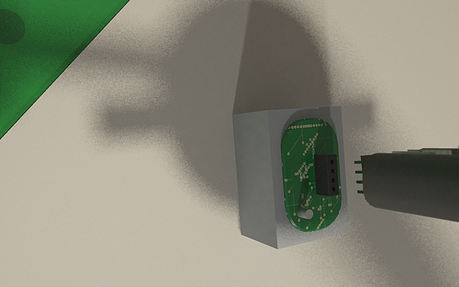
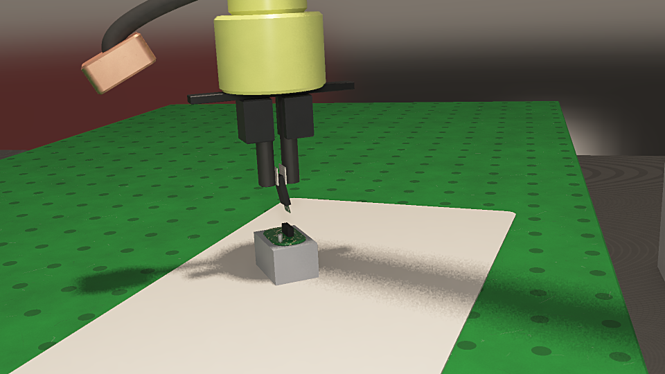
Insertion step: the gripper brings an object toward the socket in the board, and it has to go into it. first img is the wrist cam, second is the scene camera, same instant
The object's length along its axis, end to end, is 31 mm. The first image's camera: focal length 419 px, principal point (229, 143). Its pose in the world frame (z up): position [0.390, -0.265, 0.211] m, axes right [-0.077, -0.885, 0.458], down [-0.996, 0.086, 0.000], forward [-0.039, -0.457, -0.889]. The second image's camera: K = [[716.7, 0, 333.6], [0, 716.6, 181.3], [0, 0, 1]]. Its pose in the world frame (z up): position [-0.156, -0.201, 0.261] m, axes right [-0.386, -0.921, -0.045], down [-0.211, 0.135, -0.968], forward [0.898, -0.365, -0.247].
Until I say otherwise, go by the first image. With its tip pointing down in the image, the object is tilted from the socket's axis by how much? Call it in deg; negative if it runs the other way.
3
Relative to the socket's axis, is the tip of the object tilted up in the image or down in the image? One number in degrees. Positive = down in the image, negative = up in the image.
3
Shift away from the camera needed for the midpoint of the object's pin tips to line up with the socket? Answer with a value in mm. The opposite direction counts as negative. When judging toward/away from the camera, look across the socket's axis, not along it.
-1.3
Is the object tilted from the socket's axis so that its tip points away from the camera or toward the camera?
Away
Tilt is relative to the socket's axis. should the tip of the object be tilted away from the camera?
no
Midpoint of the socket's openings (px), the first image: (333, 175)
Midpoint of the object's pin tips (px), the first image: (357, 177)
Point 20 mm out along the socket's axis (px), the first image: (373, 179)
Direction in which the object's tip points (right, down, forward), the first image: [-0.28, 0.07, 0.96]
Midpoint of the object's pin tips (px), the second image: (288, 211)
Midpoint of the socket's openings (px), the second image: (287, 225)
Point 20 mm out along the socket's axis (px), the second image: (285, 201)
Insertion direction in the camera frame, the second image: [0.04, 0.97, 0.25]
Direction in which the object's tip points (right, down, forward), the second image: [0.25, 0.94, 0.23]
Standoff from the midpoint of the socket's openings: 11.1 mm
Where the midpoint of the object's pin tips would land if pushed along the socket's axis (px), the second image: (288, 224)
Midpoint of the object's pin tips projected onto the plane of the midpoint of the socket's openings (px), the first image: (335, 174)
